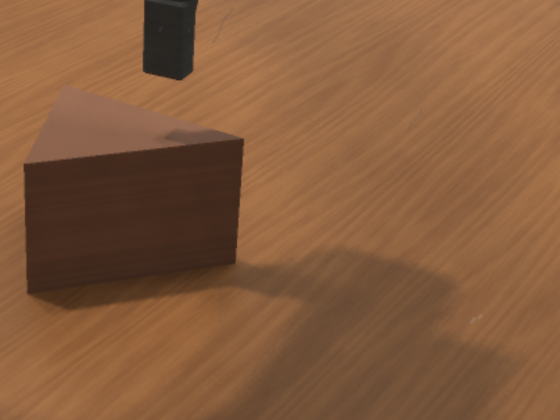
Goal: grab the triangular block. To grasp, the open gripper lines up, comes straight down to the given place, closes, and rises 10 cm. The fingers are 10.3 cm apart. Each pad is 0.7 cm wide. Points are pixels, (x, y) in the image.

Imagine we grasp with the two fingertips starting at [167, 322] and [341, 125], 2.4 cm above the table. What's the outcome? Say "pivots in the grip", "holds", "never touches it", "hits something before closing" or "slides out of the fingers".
never touches it
